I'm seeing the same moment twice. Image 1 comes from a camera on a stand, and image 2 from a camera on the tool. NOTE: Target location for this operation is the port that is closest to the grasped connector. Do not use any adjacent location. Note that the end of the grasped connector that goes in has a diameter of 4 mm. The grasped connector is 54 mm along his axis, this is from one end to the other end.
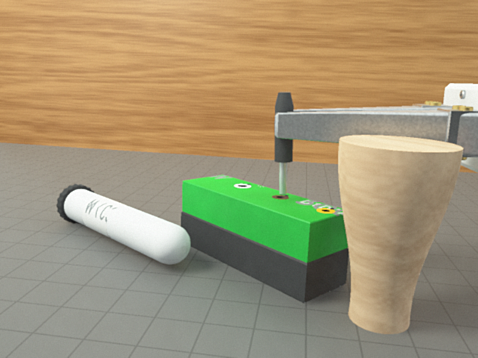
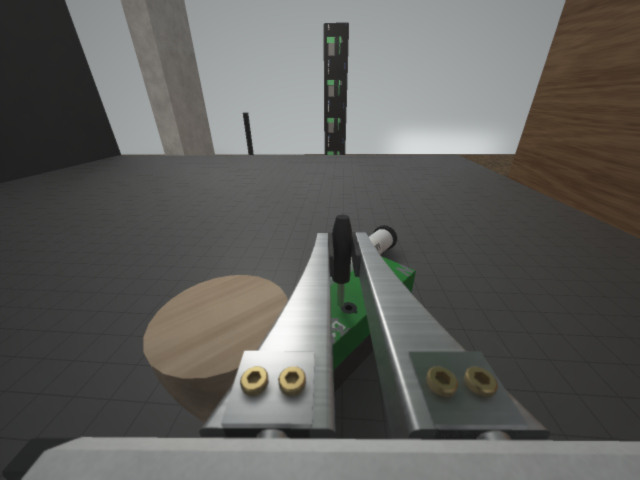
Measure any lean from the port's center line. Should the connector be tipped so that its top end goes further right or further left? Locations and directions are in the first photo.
right
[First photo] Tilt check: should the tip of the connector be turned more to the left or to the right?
left
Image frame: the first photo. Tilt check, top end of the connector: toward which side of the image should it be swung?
Right
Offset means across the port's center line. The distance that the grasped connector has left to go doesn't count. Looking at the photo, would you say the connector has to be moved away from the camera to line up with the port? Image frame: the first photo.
Yes
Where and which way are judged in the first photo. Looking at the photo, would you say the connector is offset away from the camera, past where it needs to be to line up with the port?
No
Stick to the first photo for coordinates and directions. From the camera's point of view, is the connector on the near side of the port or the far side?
The near side.
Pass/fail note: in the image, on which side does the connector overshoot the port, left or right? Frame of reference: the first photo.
Right
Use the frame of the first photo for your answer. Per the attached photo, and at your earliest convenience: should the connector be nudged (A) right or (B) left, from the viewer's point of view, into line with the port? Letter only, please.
B
